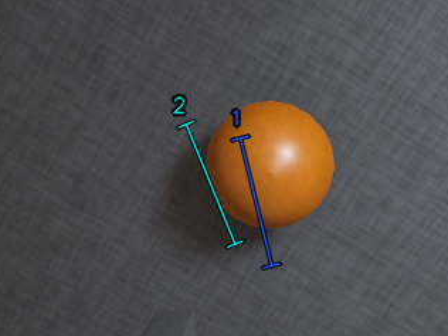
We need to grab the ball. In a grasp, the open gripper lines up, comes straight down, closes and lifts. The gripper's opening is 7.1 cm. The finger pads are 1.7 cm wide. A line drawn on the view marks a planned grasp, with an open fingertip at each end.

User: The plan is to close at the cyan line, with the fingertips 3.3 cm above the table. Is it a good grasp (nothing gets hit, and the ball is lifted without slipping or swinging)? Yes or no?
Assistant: No
